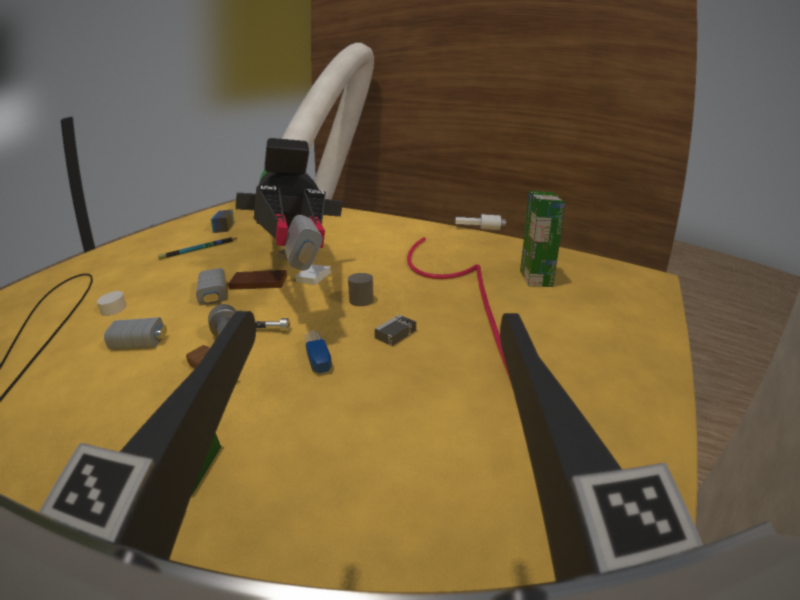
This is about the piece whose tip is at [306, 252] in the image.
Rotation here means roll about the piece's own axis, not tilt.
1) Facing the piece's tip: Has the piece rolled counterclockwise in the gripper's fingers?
no
